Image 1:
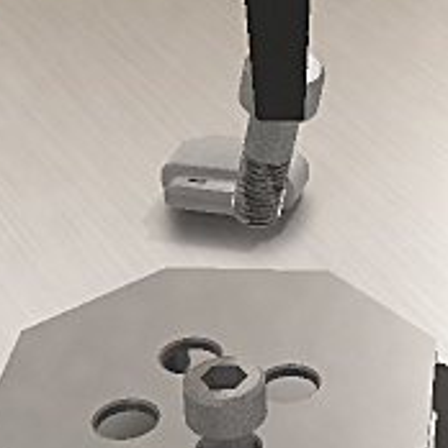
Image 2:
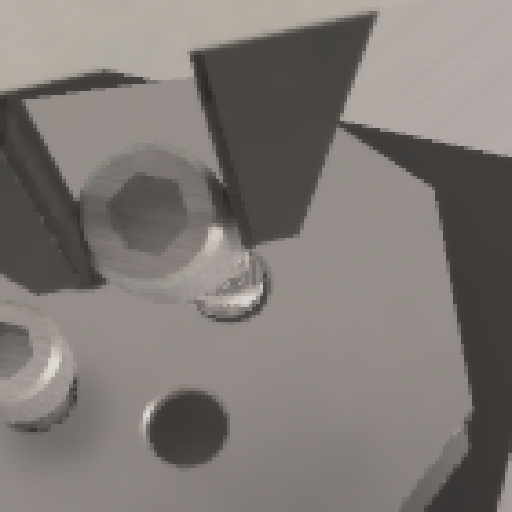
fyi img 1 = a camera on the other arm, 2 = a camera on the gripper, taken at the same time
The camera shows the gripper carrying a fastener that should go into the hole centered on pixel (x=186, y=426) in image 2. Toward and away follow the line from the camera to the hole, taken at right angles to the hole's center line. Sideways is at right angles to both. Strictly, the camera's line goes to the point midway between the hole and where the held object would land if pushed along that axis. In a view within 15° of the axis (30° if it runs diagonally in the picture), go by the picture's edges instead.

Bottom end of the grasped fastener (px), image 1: [255, 213]
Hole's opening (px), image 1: [288, 383]
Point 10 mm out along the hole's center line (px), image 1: [286, 333]
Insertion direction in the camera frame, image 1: [-0.05, 0.89, 0.46]
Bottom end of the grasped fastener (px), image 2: [227, 279]
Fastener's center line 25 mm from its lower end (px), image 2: [163, 226]
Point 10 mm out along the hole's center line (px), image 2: [171, 399]
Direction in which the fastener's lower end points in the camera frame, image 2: [0.07, 0.09, 0.99]
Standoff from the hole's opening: 27.2 mm
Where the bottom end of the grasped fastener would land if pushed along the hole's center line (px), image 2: [257, 370]
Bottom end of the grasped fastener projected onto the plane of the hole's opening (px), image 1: [262, 349]

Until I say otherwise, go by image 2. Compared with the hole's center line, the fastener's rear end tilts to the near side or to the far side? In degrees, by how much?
Near side, 10 degrees

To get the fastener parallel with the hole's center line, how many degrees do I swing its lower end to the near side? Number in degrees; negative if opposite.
10

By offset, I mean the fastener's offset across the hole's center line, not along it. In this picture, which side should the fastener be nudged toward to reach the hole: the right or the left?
It should be nudged toward the left.

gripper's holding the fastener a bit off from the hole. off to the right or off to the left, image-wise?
to the right

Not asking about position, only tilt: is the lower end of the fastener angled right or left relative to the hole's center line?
Right

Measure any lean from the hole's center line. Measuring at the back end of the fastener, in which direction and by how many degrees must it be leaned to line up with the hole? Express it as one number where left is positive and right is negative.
-9°

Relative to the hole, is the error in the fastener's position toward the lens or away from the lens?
Away from the lens

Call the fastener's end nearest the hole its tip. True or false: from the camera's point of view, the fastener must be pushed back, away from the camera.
False

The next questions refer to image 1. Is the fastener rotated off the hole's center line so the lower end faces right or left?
Left

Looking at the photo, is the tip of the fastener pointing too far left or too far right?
It's pointing too far left.
